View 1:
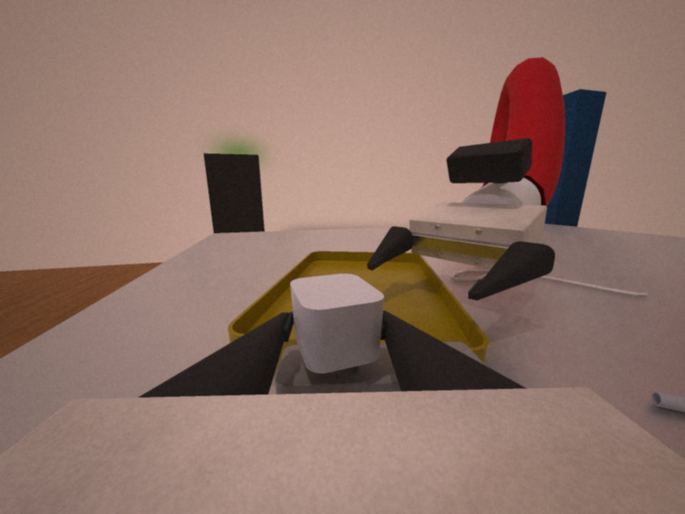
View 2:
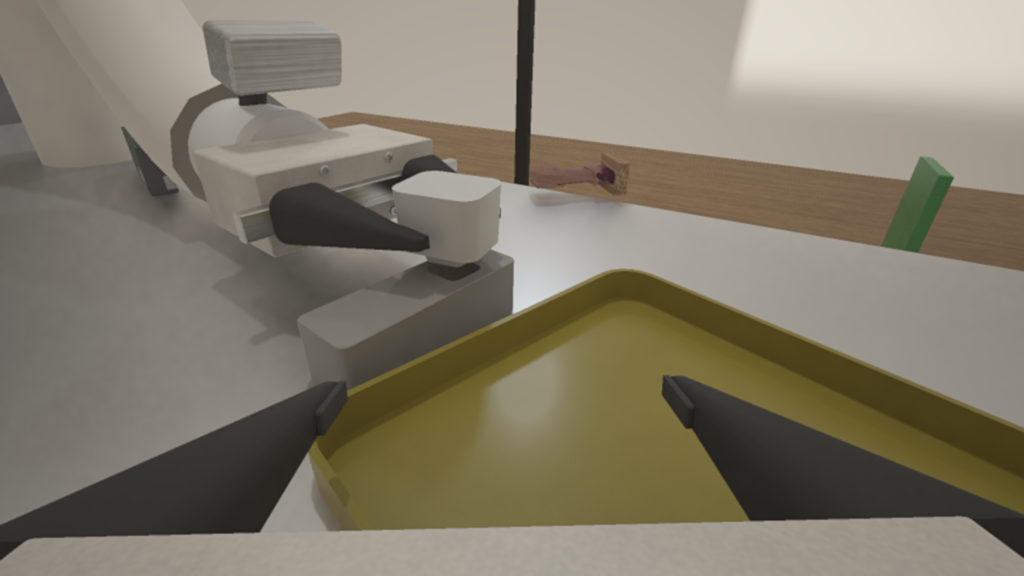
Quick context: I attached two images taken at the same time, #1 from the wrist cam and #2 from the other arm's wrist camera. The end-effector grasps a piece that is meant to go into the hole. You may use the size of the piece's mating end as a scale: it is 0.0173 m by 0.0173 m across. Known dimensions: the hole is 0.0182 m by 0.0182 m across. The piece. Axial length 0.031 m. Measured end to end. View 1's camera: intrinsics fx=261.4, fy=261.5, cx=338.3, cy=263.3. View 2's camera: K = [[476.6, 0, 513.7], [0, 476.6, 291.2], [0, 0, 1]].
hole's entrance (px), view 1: (337, 361)
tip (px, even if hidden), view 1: (334, 355)
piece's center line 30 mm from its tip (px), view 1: (333, 289)
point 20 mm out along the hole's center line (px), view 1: (336, 320)
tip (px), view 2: (451, 256)
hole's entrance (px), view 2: (453, 268)
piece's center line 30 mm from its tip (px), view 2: (448, 186)
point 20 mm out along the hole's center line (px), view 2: (451, 223)
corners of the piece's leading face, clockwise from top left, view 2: (424, 260), (443, 245), (477, 252), (460, 268)
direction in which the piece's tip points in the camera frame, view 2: [-0.02, 0.87, 0.49]
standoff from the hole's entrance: 4.5 mm
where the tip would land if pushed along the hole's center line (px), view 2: (451, 265)
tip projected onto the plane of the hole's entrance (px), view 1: (334, 364)

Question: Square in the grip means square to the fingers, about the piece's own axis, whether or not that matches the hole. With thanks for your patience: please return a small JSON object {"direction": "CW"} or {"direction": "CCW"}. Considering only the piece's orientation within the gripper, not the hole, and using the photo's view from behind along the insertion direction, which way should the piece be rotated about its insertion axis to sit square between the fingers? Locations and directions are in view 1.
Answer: {"direction": "CW"}

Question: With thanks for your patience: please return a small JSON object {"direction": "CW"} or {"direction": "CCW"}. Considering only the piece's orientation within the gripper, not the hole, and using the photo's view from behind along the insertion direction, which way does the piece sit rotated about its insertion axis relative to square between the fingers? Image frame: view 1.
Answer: {"direction": "CCW"}

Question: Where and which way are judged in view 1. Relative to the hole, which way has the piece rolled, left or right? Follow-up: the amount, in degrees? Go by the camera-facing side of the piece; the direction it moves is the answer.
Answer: right, 17.7°

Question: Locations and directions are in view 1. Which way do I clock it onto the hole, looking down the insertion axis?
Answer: Clockwise

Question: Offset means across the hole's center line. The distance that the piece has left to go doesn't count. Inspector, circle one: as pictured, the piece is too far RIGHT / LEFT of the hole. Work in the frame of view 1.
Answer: Left

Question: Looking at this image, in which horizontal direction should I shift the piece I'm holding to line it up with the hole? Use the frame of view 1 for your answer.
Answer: To the right.

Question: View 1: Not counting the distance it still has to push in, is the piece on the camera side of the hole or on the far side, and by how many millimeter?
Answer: On the camera side, 2.1 mm.

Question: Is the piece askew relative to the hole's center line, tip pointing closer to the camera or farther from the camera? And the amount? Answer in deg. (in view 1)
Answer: 0.0°
